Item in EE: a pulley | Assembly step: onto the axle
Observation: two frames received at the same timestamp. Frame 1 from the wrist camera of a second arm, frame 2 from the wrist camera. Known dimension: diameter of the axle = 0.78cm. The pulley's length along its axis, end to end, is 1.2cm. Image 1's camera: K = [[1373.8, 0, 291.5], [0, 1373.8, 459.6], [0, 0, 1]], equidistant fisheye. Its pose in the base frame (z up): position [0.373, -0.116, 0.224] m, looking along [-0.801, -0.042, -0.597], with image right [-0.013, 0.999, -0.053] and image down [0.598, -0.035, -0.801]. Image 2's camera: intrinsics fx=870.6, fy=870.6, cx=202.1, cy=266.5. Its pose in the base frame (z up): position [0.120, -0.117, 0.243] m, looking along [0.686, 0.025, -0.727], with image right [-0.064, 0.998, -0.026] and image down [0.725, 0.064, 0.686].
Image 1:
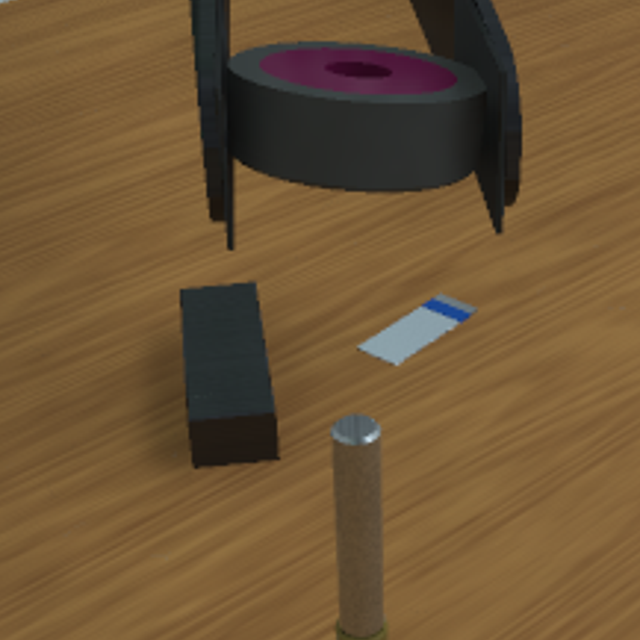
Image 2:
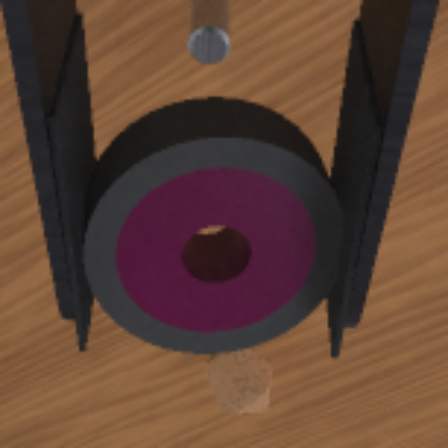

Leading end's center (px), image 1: (351, 154)
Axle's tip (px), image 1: (355, 426)
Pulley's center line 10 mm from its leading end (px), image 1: (357, 84)
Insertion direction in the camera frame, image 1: [0.05, 0.80, 0.60]
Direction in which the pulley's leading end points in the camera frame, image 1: [-0.06, 0.87, 0.49]
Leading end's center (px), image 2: (207, 206)
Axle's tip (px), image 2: (208, 47)
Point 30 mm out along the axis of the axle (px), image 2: (205, 143)
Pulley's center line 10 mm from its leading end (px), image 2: (215, 246)
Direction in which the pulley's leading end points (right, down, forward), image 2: [-0.10, -0.59, 0.80]
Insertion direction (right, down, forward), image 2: [0.03, -0.69, 0.73]
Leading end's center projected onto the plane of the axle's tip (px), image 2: (213, 47)
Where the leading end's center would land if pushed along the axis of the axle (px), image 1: (360, 425)
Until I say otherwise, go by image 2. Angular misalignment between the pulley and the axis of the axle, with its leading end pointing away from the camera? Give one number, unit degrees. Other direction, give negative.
7.1
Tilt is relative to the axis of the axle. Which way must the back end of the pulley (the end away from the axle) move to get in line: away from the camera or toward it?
Away from the camera
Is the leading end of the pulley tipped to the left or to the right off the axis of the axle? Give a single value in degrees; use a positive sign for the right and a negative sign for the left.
-6.8
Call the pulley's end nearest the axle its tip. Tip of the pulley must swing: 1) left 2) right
2
